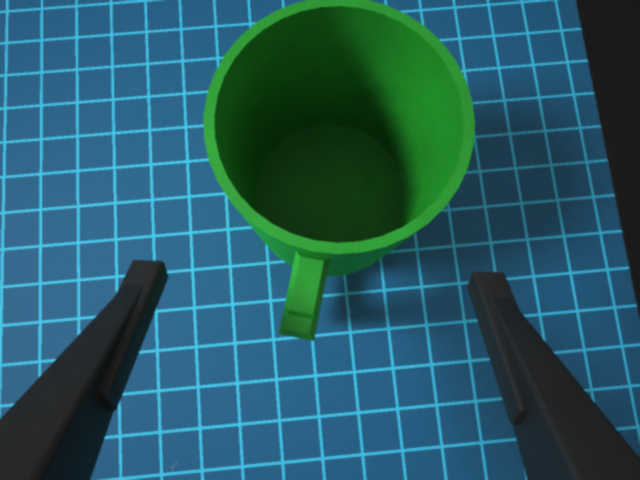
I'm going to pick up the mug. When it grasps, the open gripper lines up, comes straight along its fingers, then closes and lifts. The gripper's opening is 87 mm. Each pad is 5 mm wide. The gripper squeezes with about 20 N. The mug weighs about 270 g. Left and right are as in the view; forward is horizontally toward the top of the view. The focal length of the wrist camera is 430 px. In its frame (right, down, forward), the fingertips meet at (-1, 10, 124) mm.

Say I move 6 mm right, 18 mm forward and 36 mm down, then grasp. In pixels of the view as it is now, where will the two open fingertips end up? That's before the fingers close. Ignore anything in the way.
(217, 229) and (448, 237)

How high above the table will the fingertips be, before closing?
71 mm

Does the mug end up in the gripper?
Yes.

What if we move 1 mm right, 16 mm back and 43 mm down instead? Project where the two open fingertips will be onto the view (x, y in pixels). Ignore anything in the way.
(205, 319) and (434, 327)

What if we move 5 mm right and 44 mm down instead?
(218, 278) and (442, 286)
